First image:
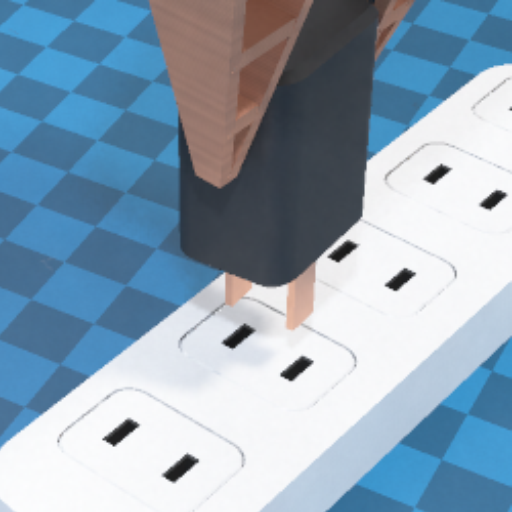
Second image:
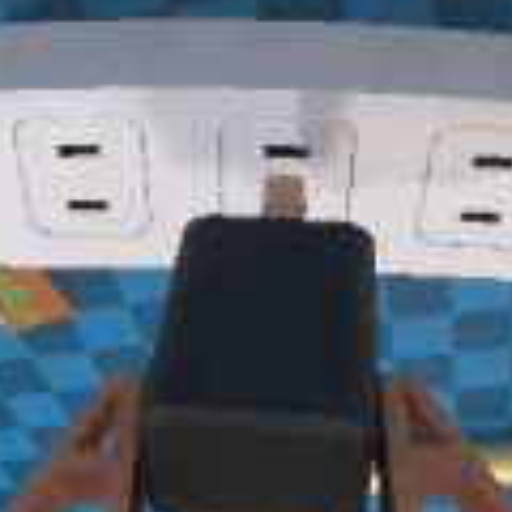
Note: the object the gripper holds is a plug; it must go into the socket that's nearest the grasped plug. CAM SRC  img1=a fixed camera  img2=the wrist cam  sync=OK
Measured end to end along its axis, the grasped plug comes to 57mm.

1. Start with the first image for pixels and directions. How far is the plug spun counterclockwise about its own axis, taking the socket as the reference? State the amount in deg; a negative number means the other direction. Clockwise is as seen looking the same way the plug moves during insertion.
1
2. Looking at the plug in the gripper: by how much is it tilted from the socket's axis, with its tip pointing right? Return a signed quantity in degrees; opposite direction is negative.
8
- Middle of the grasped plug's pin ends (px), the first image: [268, 309]
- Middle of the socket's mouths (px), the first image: [267, 352]
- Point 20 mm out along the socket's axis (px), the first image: [287, 265]
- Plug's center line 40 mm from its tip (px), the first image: [275, 115]
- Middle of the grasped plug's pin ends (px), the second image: [285, 210]
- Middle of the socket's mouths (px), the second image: [286, 181]
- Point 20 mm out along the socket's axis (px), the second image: [285, 264]
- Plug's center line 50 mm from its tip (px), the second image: [258, 441]
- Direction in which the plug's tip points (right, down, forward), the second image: [0.09, -0.74, 0.67]
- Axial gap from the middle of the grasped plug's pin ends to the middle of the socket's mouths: 9.2 mm
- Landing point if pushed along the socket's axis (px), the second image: [285, 174]
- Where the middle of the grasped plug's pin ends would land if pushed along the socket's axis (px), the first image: [259, 348]
